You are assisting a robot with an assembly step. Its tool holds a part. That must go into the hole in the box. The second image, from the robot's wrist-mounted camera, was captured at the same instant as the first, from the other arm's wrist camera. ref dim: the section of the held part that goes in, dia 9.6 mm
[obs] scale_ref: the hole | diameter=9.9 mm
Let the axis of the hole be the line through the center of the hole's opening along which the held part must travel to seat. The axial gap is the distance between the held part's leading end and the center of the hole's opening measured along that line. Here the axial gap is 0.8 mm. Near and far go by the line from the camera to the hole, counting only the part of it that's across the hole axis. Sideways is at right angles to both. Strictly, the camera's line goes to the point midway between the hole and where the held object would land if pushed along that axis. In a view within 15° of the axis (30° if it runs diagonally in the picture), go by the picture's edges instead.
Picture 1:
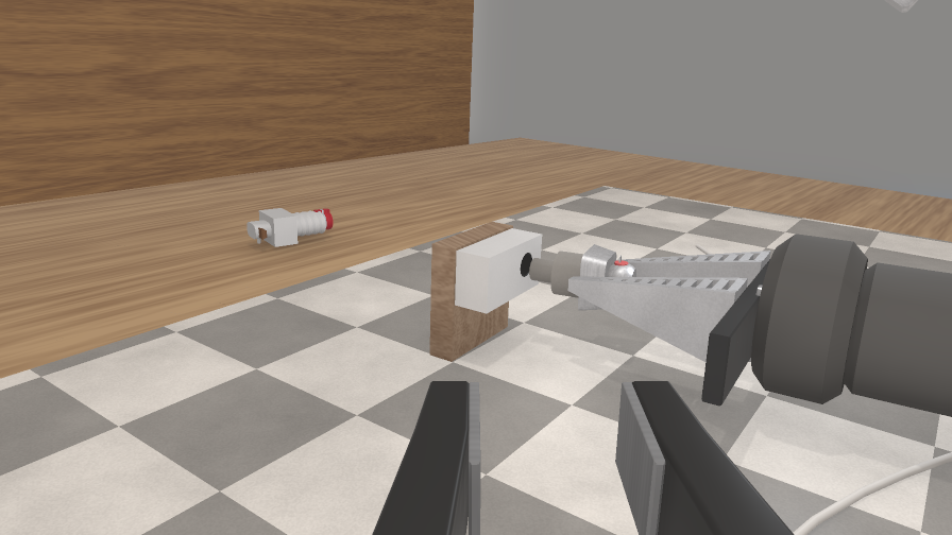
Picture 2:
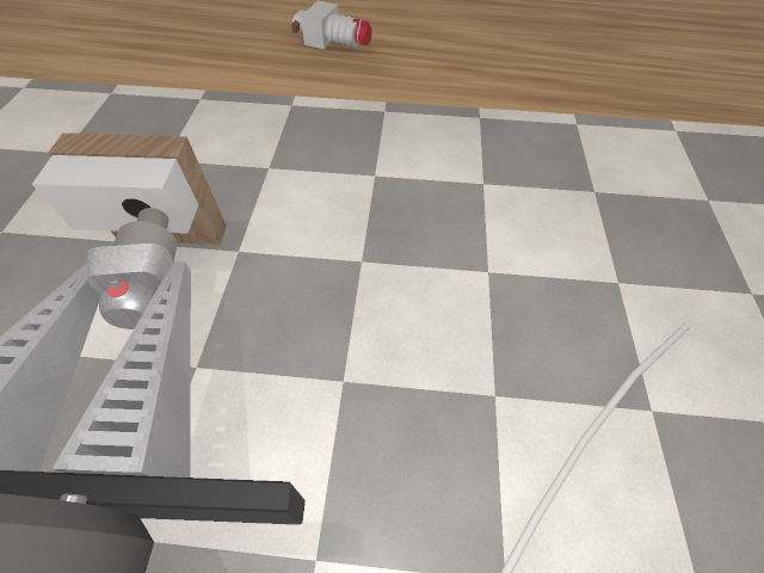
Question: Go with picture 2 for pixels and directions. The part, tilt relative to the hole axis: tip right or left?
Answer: Left
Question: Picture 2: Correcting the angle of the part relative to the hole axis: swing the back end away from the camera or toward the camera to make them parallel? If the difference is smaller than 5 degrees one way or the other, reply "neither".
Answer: Away
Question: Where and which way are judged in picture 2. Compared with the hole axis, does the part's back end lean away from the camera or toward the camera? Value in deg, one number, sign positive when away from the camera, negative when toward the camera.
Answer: -6
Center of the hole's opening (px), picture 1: (526, 264)
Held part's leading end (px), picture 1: (532, 268)
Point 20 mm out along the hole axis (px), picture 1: (570, 274)
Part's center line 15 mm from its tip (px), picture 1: (567, 273)
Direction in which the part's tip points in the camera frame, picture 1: [-0.91, -0.14, 0.38]
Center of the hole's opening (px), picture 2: (138, 209)
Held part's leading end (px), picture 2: (154, 217)
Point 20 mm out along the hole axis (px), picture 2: (116, 254)
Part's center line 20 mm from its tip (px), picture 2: (142, 260)
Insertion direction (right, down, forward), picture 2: [0.04, -0.83, 0.55]
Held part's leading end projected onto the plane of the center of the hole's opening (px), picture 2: (155, 215)
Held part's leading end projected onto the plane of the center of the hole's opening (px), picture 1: (531, 268)
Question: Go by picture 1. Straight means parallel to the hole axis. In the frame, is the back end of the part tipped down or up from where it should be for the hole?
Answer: up
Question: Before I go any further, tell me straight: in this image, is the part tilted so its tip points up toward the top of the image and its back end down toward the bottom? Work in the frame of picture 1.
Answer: No
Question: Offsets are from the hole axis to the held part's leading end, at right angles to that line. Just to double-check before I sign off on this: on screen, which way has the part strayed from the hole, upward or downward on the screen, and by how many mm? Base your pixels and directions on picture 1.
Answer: Downward, 1.1 mm
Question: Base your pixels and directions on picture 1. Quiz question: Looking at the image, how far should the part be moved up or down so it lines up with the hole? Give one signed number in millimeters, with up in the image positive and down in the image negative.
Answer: +1.1 mm
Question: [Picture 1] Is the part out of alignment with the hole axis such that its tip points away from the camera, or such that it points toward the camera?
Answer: Toward
